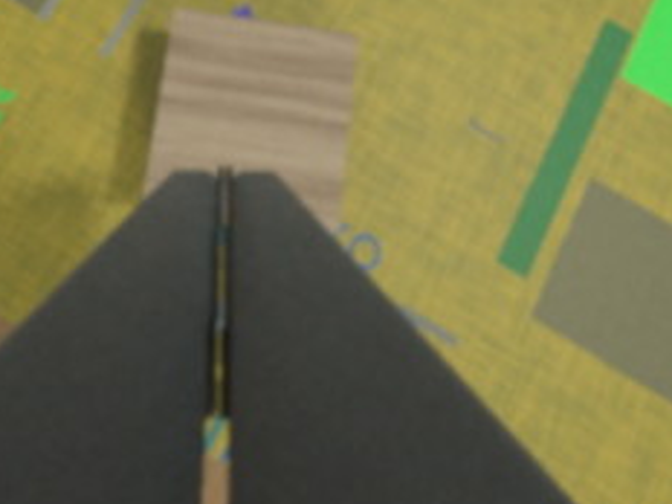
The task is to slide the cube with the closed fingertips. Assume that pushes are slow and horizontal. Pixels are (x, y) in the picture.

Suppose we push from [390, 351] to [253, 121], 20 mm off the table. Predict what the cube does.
It slides, and turns counterclockwise by about 10° (seen from above).
